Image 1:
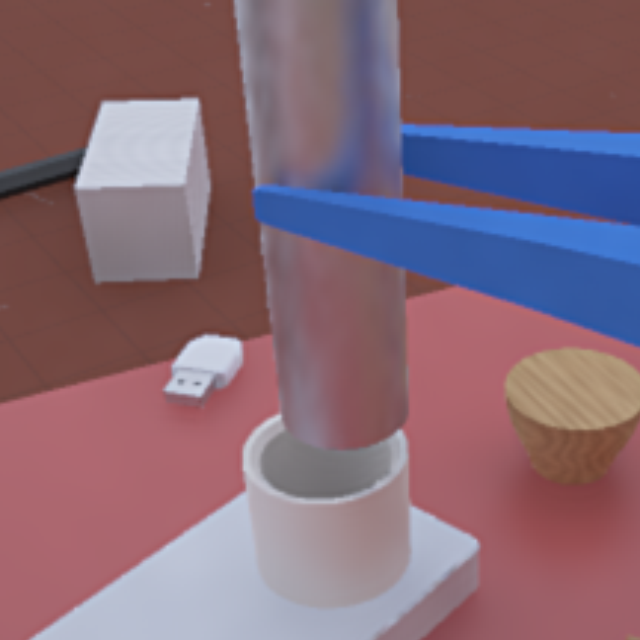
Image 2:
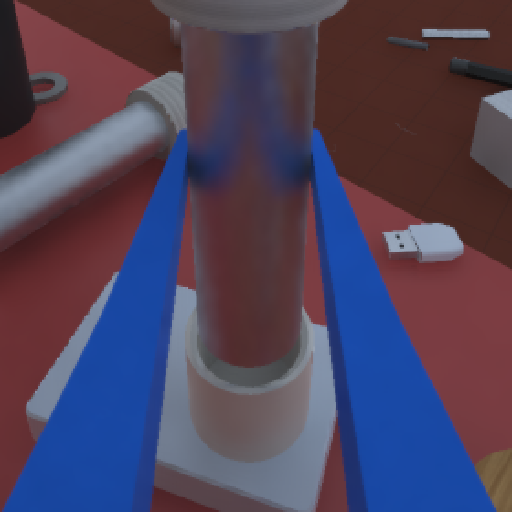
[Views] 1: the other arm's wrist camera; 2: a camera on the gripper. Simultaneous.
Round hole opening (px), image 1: (325, 451)
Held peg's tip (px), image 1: (346, 418)
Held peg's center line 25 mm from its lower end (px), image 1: (339, 321)
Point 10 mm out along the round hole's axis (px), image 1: (322, 415)
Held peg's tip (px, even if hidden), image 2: (249, 325)
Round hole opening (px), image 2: (249, 333)
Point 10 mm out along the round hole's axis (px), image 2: (249, 310)
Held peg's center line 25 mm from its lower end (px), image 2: (249, 260)
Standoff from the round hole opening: 11 mm
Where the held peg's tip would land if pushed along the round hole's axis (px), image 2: (249, 350)
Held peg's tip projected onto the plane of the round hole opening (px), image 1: (348, 456)

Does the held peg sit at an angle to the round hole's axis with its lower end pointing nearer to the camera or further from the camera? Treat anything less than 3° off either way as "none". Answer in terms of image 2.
none

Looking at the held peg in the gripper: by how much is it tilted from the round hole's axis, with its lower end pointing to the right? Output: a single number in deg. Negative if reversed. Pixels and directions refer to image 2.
0

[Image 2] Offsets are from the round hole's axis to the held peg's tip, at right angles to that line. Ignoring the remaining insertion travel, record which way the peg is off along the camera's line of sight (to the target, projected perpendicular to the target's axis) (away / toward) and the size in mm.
Toward, 6 mm

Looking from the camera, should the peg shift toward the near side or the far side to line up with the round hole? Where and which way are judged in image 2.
Far side

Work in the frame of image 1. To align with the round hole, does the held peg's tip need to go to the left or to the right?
Left

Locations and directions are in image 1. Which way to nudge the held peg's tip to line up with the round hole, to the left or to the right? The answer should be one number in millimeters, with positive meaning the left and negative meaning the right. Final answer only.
5
